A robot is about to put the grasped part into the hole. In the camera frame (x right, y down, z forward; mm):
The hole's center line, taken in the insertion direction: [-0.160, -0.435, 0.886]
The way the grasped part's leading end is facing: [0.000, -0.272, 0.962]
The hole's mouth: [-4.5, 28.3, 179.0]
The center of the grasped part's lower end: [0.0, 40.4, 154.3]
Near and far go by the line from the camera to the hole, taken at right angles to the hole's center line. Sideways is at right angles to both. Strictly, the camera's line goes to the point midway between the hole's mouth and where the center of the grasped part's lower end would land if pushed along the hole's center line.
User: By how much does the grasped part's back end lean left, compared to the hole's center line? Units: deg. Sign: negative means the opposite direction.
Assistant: 7
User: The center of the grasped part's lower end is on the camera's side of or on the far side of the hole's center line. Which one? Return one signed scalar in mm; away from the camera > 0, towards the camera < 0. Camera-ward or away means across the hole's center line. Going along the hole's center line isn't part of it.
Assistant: 0.0
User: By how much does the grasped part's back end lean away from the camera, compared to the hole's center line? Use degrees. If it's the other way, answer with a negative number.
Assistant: -12
